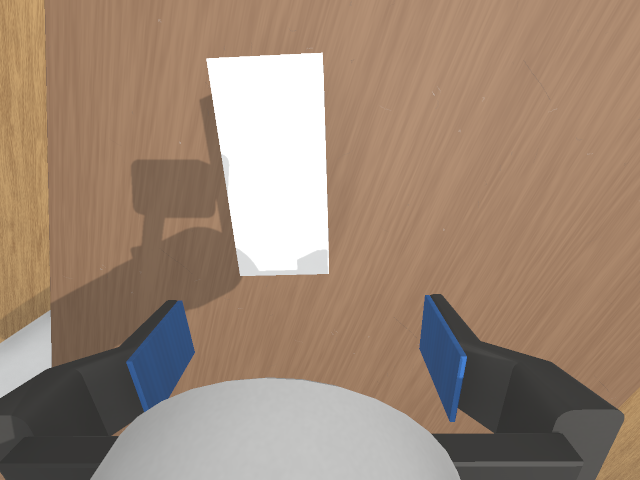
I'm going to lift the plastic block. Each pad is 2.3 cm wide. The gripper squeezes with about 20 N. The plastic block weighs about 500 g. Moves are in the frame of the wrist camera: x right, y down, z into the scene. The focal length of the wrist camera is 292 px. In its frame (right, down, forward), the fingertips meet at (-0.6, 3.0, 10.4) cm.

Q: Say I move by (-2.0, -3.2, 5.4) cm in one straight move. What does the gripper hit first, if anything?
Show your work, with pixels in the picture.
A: Path of the gripper's tip: (304, 324) to (271, 237)
Height above the table: 16.0 cm to 9.8 cm
Nothing is in the way.
Answer: Nothing

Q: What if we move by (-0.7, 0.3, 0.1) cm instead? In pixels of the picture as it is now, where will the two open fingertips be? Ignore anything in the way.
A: (170, 335) and (400, 331)

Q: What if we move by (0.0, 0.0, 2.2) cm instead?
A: (211, 312) and (403, 308)

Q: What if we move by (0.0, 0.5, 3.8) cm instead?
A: (224, 314) and (394, 311)

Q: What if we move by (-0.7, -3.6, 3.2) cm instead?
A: (203, 230) and (381, 225)
